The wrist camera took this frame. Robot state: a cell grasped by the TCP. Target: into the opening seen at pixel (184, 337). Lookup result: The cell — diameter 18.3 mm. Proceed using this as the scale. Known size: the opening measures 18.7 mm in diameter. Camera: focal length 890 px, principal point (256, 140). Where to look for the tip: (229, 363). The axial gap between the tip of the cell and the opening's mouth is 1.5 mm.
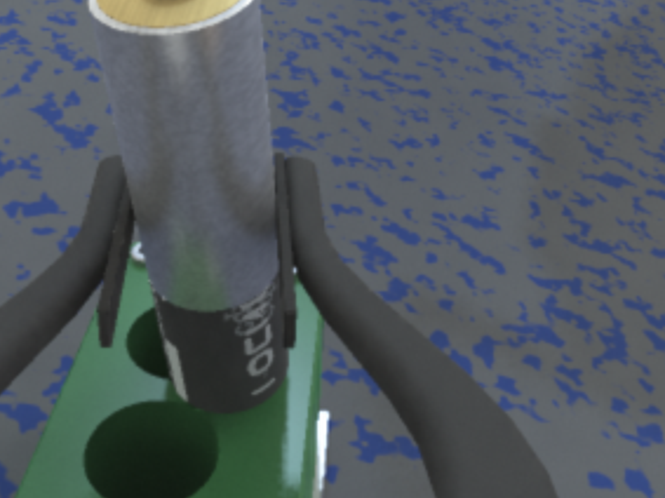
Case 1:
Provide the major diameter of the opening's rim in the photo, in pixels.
117 px

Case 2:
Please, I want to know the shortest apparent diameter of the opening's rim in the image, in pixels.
81 px

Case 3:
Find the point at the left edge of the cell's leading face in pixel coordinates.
(169, 369)

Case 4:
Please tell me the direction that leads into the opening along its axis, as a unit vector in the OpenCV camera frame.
[0.00, 0.86, 0.51]

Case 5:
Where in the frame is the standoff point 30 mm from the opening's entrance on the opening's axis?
(176, 180)

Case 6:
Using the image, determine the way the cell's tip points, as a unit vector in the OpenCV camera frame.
[0.07, 0.78, 0.62]

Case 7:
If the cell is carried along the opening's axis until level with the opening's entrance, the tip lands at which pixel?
(229, 370)

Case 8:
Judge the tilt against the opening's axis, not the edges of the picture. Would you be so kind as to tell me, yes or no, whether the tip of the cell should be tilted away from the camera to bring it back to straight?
No

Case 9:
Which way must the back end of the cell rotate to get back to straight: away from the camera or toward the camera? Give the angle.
Away from the camera, 8°

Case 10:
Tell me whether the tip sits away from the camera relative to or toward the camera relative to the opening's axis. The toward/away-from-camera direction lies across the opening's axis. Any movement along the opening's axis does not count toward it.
Toward

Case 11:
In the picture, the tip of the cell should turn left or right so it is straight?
left

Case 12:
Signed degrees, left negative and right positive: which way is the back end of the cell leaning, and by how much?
-5°
